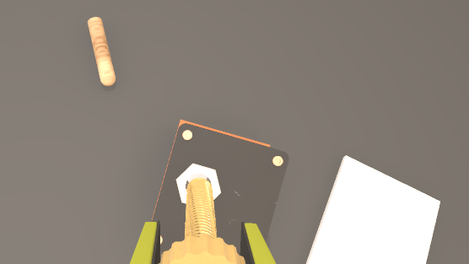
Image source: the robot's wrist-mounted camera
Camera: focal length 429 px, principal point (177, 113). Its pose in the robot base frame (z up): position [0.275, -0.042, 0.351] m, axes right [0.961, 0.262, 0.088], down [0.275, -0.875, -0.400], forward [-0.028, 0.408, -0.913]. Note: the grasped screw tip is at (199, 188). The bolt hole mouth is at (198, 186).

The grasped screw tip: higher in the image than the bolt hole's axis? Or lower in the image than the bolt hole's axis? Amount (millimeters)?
higher, 1.9 mm

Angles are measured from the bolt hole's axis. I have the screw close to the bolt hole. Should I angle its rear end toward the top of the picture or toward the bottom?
Top

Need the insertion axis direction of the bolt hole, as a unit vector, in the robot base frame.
[0.00, 0.40, -0.92]

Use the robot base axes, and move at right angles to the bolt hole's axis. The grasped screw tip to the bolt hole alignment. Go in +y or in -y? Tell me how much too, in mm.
-y, 1.6 mm

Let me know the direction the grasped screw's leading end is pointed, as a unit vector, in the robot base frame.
[-0.05, 0.61, -0.79]

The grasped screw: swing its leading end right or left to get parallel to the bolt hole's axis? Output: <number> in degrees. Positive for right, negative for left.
-1

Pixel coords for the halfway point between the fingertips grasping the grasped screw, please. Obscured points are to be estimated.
(200, 243)

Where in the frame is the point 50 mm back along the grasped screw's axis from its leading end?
(201, 245)

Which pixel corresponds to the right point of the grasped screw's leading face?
(211, 189)

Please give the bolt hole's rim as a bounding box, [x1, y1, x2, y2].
[185, 173, 211, 199]

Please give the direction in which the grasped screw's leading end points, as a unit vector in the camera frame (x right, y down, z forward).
[0.04, -0.23, 0.97]

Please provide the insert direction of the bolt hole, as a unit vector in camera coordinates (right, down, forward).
[0.02, 0.02, 1.00]

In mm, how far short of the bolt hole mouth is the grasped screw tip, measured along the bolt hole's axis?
Unclear when looking along the axis: about 9 to 33 mm. A look from the side would help.

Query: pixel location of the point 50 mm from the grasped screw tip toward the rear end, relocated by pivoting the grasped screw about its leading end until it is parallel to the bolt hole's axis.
(203, 211)

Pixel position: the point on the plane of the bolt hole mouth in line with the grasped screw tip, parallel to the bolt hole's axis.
(198, 182)
